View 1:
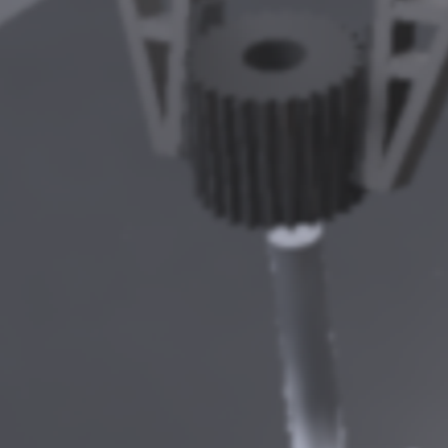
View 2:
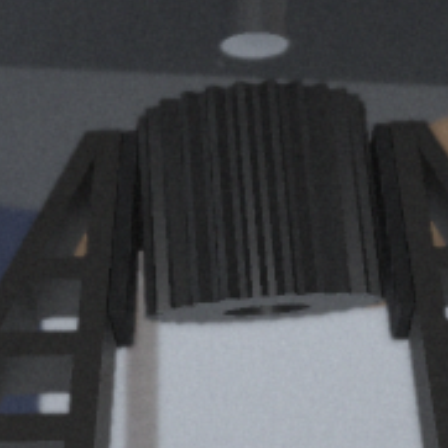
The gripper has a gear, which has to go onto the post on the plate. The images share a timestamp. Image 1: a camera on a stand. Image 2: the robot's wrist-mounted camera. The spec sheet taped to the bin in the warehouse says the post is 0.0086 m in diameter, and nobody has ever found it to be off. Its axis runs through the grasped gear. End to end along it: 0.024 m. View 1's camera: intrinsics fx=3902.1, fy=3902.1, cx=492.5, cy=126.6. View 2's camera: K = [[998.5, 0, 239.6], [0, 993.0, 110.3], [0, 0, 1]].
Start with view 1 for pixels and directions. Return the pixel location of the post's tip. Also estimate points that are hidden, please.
(294, 232)
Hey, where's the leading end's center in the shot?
(283, 183)
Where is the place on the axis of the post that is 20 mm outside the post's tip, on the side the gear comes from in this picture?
(282, 125)
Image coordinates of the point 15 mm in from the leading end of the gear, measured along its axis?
(277, 103)
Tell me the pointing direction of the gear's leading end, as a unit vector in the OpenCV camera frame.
[0.03, 0.85, 0.53]
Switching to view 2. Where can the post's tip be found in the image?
(254, 45)
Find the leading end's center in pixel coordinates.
(250, 117)
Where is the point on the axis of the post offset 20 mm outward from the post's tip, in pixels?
(259, 198)
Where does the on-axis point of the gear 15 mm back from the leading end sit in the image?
(260, 235)
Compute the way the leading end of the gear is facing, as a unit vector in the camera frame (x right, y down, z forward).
[-0.08, -0.95, 0.30]
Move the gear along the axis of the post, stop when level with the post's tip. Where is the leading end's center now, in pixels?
(248, 47)
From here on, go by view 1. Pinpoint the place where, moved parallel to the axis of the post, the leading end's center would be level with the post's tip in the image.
(288, 233)
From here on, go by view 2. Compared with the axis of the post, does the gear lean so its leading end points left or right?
Left
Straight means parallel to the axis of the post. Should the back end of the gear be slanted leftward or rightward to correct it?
It should be slanted leftward.
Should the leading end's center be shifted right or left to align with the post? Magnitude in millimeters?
0.8 mm right
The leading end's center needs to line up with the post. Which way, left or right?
Right
